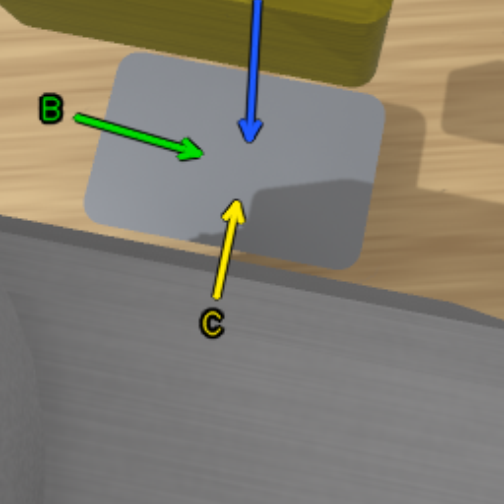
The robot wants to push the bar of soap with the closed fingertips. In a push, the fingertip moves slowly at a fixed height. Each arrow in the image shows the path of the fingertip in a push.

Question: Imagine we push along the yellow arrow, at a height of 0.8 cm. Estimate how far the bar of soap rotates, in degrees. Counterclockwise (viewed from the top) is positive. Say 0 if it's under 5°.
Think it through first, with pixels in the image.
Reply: The push goes from [216, 296] to [236, 203].
In the image, it goes mostly up.
The center of mass is at [242, 164].
The push's line passes through the center of mass.
Pushing up, through the center of mass, slides it with almost no turn.
Answer: 0
